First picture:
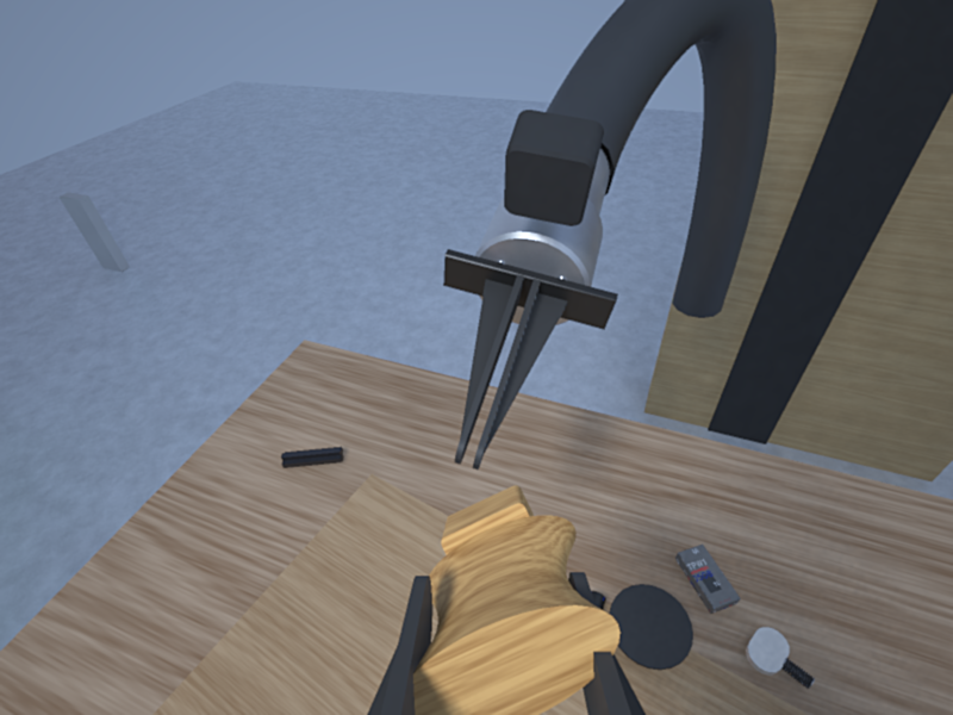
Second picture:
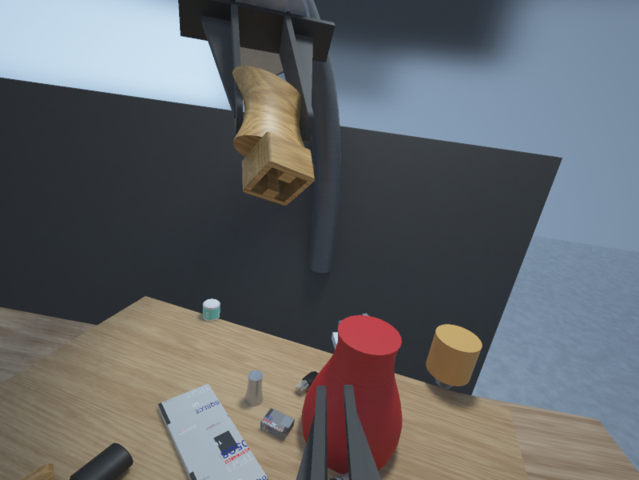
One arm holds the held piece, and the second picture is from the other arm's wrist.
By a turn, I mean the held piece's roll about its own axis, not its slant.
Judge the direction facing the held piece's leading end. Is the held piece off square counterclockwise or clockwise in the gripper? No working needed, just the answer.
clockwise
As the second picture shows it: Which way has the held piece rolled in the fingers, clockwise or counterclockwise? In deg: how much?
clockwise, 24°
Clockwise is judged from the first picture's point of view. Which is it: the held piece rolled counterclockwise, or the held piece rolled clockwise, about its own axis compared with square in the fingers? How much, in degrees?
counterclockwise, 24°
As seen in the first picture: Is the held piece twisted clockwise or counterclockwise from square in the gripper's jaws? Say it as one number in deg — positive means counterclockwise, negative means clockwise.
24
